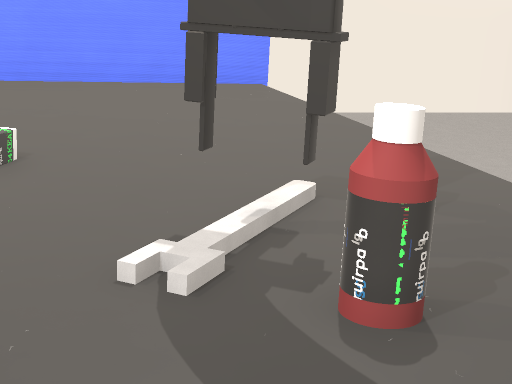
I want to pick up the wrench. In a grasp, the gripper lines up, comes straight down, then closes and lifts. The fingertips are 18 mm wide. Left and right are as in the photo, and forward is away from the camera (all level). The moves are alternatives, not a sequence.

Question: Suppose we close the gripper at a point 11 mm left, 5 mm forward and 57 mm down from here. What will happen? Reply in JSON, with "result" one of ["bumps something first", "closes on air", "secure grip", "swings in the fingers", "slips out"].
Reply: {"result": "secure grip"}

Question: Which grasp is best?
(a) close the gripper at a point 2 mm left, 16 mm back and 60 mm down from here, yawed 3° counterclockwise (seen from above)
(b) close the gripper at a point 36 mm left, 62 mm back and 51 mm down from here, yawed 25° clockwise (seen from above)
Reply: (a)

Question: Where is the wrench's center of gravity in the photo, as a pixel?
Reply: (236, 228)

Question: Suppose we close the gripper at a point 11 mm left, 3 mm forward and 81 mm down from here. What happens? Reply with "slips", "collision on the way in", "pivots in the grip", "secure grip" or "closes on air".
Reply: collision on the way in

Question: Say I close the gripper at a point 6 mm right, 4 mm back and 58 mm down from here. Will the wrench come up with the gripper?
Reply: Yes.

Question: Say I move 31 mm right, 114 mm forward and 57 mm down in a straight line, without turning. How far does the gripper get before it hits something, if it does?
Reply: All the way

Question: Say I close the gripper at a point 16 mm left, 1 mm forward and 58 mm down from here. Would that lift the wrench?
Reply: Yes.

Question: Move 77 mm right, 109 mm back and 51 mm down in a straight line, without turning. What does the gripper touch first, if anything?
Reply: The bottle
